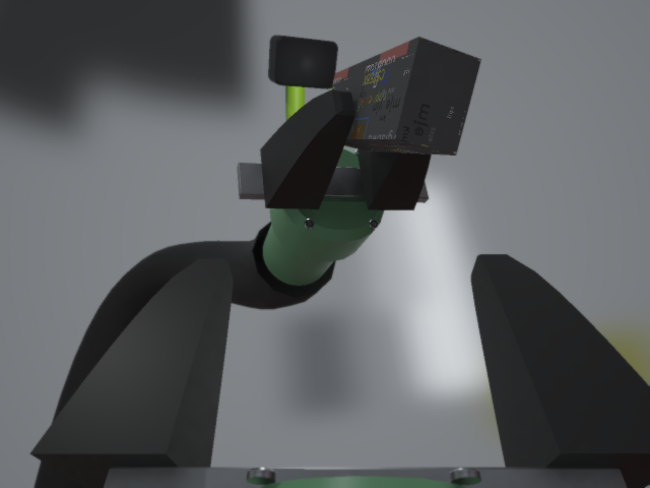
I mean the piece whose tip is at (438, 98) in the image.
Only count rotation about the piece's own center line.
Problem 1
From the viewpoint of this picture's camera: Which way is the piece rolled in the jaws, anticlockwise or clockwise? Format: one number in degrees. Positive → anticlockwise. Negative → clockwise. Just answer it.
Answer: -9.8
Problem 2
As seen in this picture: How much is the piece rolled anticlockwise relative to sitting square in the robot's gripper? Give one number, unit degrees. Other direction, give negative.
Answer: -9.8
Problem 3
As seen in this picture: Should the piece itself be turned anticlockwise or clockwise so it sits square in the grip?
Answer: Anticlockwise
